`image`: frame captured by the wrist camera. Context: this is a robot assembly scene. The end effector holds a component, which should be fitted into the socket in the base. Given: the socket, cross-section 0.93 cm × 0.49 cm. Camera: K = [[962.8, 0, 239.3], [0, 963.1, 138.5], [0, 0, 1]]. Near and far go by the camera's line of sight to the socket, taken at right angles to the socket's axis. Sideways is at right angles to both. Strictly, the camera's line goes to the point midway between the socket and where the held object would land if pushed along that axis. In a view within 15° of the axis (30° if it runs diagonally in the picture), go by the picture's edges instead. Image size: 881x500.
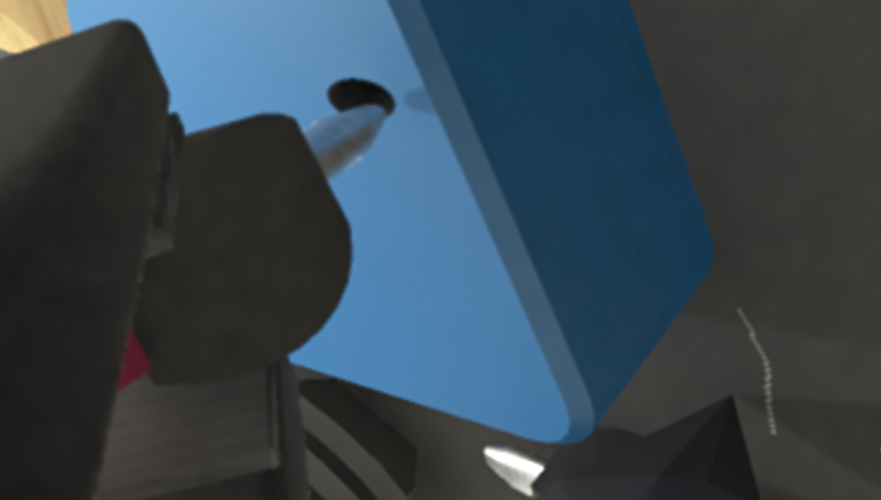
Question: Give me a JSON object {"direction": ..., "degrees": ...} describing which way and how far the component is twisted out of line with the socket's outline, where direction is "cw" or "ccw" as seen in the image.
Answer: {"direction": "ccw", "degrees": 8}

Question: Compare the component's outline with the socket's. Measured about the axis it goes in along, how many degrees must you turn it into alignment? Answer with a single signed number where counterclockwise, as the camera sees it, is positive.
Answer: -8 degrees

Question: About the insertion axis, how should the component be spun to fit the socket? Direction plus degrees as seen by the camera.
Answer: CW 8°

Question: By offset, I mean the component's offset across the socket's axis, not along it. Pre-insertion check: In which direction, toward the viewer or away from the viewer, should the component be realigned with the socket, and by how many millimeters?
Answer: Away from the viewer, 3.7 mm

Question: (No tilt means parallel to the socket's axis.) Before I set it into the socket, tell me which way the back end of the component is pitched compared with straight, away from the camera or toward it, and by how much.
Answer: Toward the camera by 5°

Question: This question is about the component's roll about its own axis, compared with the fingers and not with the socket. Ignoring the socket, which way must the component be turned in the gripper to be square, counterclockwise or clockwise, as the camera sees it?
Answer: It must be turned clockwise in the gripper.

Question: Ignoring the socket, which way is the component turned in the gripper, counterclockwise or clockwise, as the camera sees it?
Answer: It's turned counterclockwise in the gripper.

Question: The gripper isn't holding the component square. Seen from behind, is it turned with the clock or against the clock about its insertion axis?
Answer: It's turned against the clock.

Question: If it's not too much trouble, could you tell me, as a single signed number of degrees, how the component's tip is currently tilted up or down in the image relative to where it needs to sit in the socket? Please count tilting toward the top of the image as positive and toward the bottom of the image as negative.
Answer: -3°
